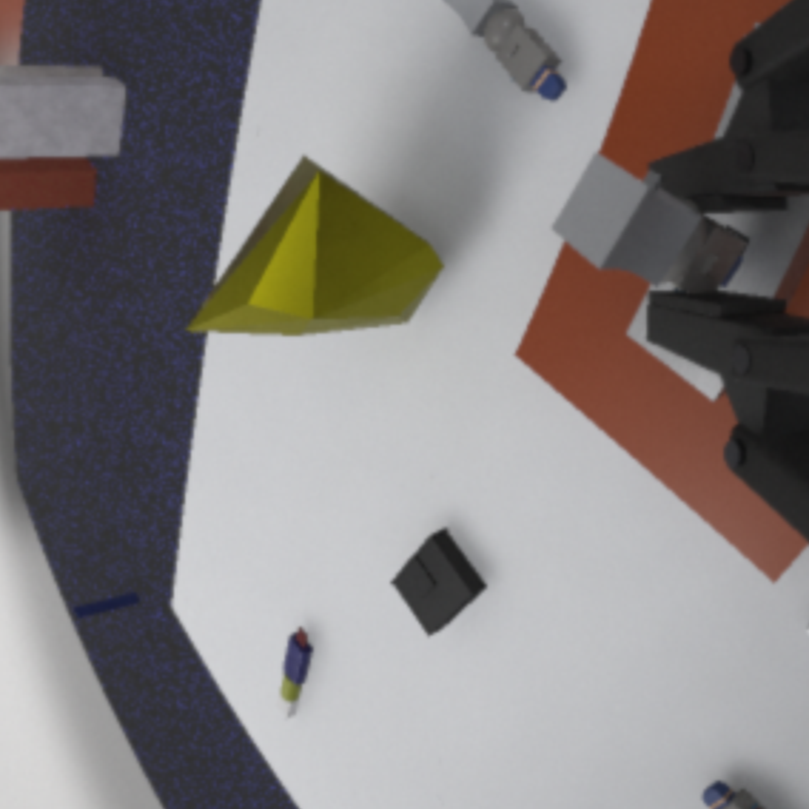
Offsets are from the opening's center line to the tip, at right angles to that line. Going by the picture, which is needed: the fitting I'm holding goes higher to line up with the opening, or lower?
higher
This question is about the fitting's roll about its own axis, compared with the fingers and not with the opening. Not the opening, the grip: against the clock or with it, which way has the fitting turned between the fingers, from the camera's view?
with
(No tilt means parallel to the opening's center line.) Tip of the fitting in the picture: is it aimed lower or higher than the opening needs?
lower
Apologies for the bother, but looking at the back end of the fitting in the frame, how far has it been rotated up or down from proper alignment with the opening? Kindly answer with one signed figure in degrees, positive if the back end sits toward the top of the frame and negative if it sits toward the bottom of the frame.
+15°
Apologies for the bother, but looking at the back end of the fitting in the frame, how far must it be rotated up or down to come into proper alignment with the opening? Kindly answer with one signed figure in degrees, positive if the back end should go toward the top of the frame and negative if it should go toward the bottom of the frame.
-15°
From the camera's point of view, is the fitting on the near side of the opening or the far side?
The near side.
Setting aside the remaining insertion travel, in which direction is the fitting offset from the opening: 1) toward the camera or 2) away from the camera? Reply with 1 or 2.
1
